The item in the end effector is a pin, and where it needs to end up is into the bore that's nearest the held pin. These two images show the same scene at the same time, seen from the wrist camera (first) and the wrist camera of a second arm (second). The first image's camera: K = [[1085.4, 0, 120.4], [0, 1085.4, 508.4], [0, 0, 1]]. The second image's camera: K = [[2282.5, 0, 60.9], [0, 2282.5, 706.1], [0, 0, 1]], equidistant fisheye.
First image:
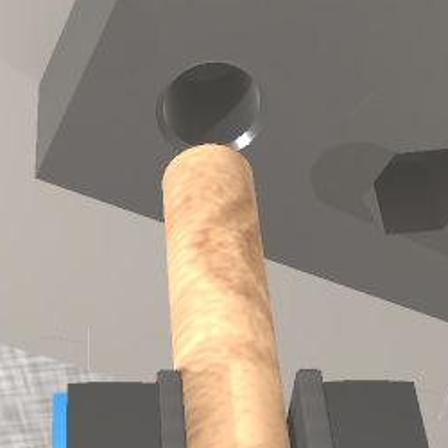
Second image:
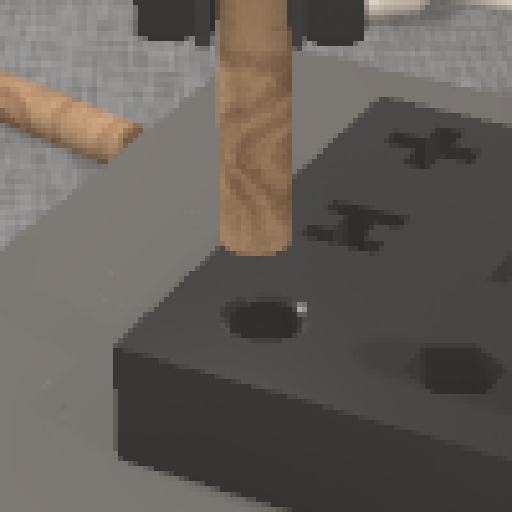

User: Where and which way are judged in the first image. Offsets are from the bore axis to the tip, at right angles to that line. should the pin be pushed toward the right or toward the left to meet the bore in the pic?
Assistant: toward the right
